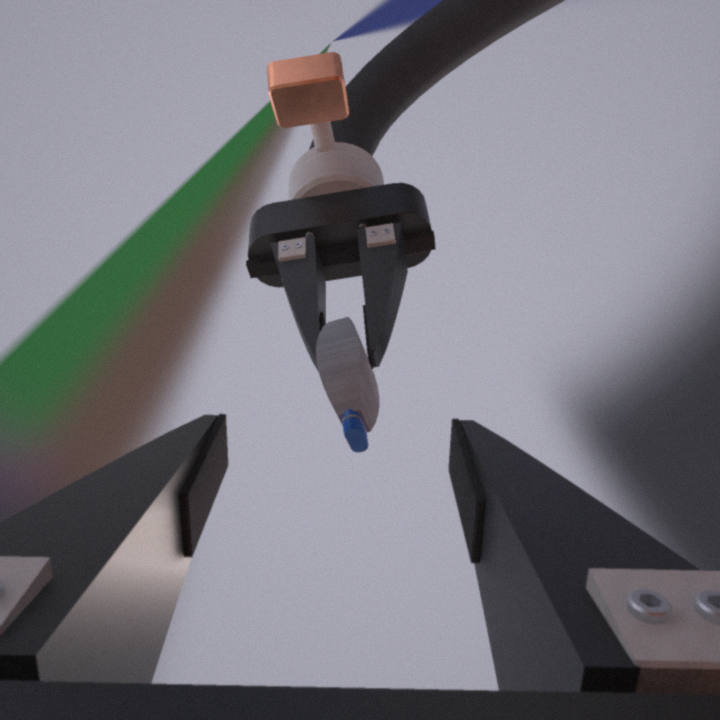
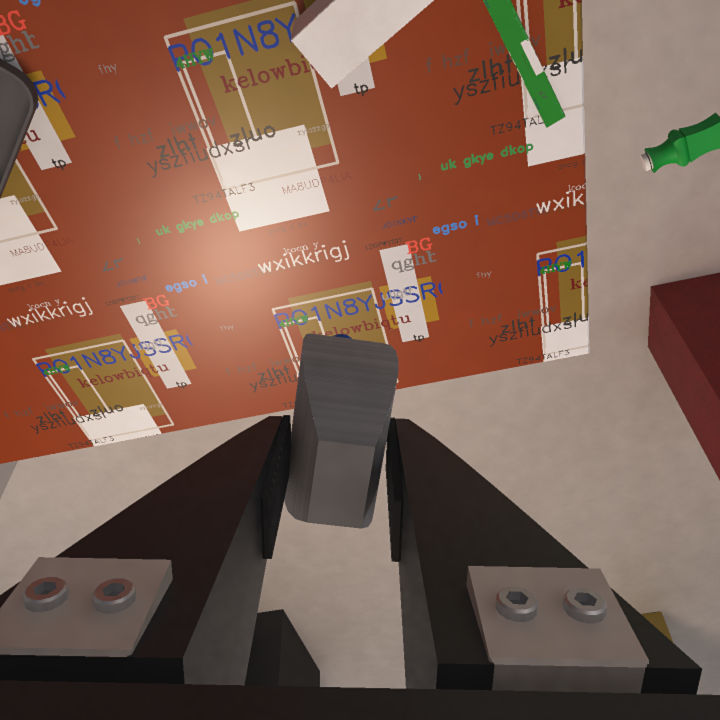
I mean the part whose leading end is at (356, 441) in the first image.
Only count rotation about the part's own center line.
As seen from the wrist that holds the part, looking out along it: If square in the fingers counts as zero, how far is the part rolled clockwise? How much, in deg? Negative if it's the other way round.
7.3
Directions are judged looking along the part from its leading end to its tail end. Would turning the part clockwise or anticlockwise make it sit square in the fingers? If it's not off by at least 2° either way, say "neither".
clockwise
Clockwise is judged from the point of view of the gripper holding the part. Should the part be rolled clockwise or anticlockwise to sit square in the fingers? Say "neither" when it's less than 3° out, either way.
anticlockwise
